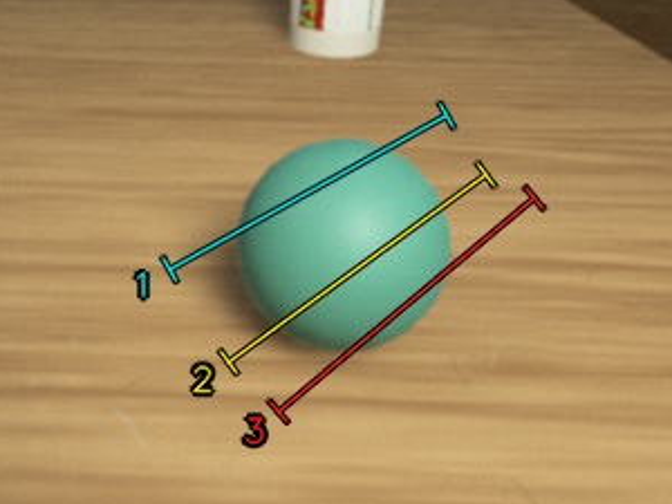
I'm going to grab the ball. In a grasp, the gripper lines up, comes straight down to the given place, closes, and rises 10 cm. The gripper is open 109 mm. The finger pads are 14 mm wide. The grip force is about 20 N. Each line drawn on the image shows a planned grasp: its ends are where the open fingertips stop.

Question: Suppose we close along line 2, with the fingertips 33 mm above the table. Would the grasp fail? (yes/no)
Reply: no
